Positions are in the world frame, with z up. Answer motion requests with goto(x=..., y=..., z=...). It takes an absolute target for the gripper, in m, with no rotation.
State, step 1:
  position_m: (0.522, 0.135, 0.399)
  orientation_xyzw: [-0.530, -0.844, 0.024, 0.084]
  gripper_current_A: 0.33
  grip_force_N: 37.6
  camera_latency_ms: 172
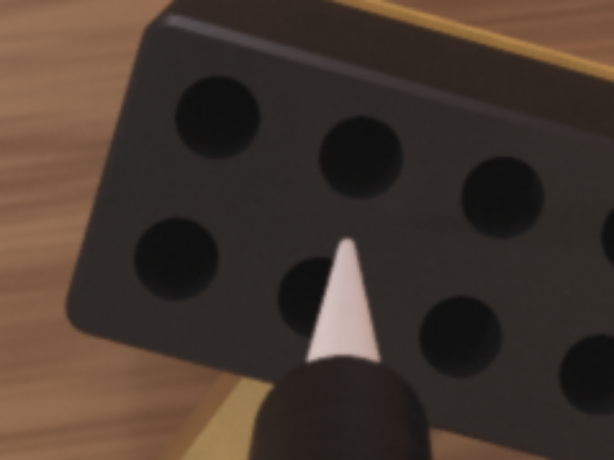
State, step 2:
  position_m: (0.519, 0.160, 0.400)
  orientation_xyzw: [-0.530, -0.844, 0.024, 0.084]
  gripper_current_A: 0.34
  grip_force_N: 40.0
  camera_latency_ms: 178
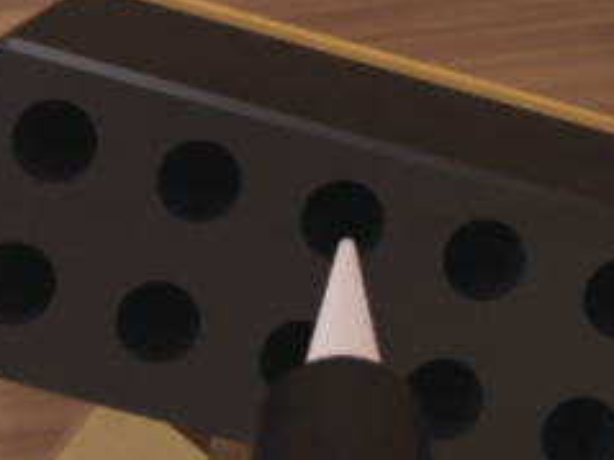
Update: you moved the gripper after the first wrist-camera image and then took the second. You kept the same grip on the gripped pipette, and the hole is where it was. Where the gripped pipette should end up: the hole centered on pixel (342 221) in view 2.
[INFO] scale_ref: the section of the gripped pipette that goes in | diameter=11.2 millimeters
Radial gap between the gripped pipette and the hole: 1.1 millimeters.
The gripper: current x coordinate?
0.519 m
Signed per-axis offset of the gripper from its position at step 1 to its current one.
(-0.003, 0.025, 0.001)
